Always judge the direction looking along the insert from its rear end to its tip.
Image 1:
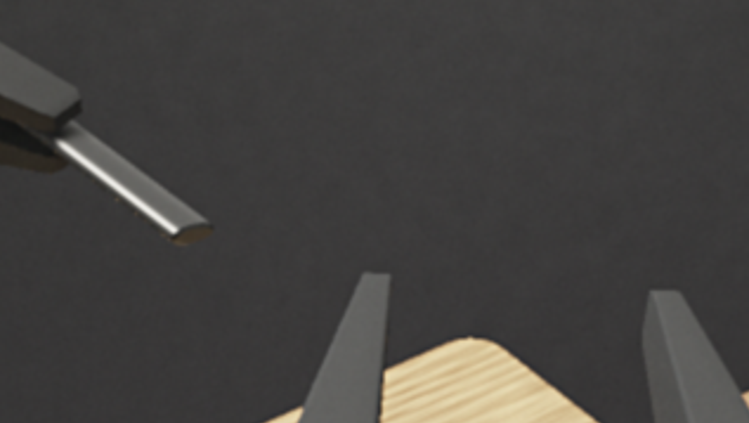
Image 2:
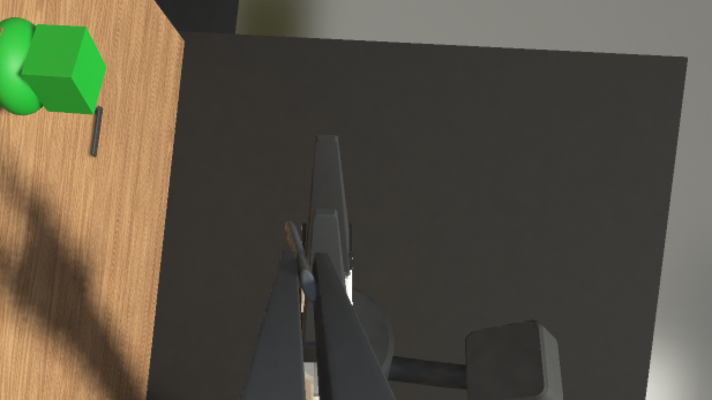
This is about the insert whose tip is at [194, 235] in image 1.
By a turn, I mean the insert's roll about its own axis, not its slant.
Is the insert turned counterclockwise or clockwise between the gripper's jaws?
counterclockwise
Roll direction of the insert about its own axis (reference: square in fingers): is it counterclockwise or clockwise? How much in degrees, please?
20° counterclockwise
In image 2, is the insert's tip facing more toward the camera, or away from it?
away
